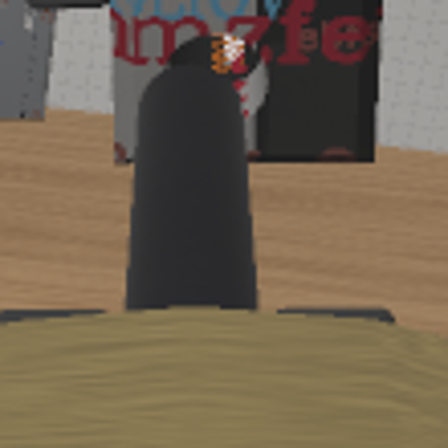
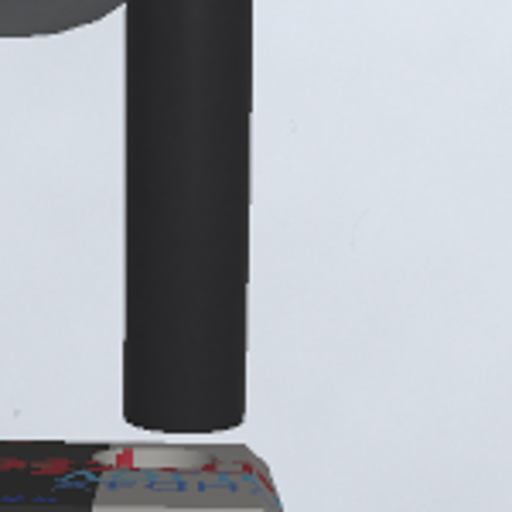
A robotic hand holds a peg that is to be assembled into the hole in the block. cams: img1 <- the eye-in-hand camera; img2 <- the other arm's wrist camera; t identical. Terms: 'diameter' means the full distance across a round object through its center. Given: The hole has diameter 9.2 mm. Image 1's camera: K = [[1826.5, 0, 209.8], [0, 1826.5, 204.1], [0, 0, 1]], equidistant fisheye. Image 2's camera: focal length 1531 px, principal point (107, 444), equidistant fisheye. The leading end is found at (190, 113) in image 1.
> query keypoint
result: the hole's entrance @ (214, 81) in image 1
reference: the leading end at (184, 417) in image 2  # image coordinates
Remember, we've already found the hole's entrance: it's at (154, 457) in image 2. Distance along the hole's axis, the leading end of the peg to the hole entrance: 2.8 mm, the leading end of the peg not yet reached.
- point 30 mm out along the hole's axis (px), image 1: (220, 275)
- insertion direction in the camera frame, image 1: [-0.01, -0.52, 0.85]
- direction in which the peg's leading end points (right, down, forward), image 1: [-0.01, -0.40, 0.92]
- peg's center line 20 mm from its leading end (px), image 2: (187, 145)
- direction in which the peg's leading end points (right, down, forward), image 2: [0.00, 0.96, 0.28]
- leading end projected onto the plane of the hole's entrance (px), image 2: (183, 454)
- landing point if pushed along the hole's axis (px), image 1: (190, 98)
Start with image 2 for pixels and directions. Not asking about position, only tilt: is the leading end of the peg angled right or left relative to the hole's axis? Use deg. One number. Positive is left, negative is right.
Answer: 0
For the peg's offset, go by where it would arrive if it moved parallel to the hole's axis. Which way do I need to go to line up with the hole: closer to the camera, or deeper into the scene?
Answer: Closer to the camera.
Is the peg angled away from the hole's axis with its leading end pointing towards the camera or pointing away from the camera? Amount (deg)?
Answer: 8° away
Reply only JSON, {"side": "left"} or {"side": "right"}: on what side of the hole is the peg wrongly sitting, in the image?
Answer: {"side": "right"}
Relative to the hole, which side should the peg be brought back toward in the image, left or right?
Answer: Left
